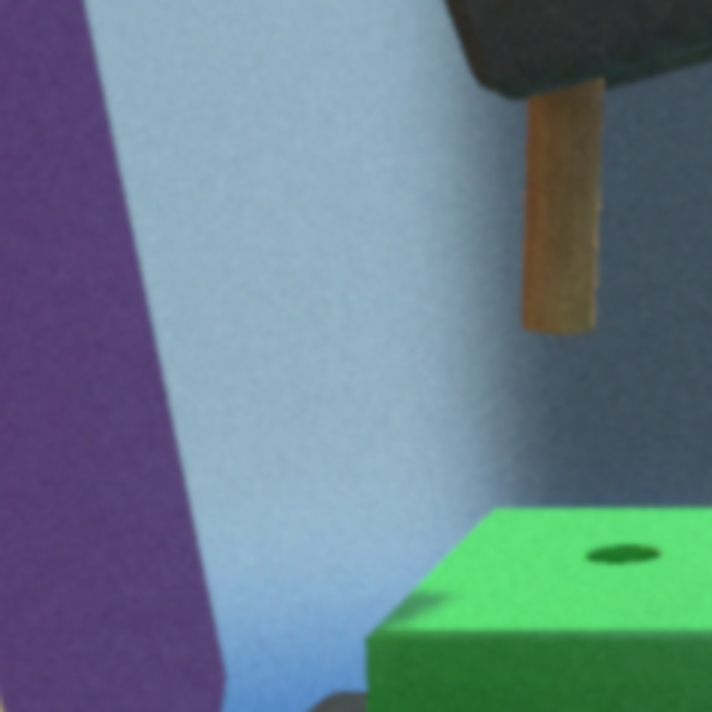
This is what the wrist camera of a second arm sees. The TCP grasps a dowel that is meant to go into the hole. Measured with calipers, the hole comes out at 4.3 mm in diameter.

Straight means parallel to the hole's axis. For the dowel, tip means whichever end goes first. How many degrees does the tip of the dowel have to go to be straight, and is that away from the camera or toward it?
5.6°, toward the camera
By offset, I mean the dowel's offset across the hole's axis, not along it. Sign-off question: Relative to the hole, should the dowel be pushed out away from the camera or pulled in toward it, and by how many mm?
In toward the camera, 4 mm
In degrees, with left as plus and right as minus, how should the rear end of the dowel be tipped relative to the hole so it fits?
+3.3°
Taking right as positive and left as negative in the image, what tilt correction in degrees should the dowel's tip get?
3.3°
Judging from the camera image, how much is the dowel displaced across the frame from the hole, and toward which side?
3 mm toward the left
